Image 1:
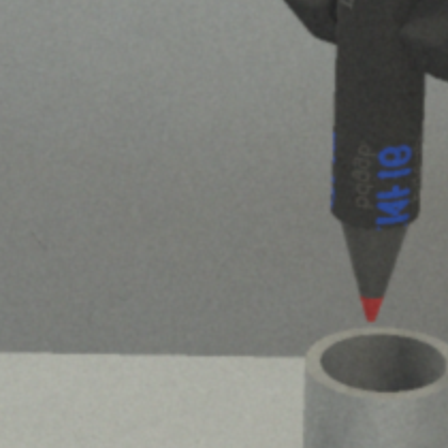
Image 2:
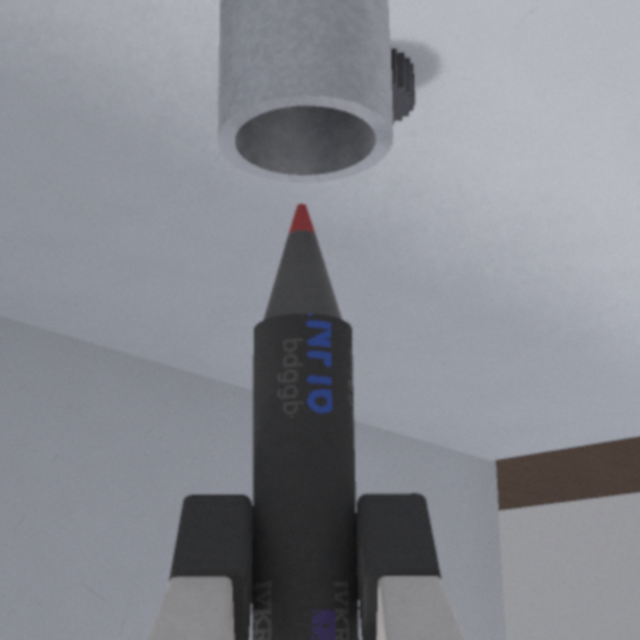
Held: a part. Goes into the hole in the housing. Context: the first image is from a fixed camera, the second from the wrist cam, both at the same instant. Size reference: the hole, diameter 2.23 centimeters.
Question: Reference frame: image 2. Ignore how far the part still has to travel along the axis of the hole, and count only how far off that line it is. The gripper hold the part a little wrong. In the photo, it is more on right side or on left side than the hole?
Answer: Left side

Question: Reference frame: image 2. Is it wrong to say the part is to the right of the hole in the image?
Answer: Yes

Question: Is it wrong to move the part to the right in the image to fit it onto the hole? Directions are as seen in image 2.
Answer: No

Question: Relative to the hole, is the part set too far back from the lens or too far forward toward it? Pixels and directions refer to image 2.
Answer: Too far back from the lens, 3.3 mm.

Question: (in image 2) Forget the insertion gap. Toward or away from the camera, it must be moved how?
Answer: Toward the camera
